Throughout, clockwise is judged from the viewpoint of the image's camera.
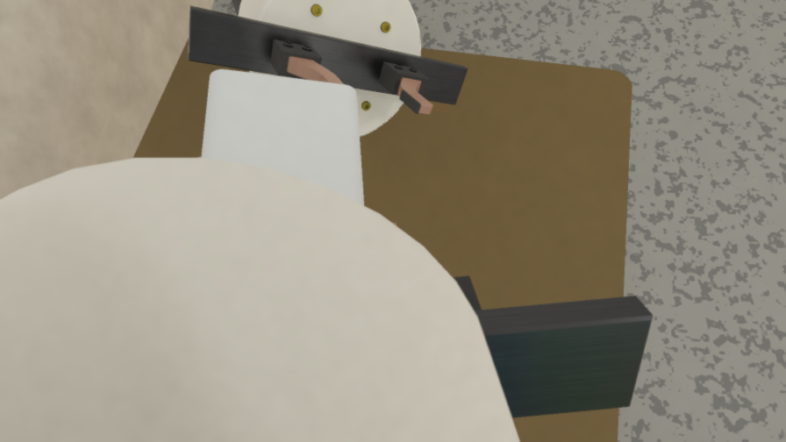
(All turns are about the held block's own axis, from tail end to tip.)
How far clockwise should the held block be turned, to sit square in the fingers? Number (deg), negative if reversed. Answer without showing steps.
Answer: -17
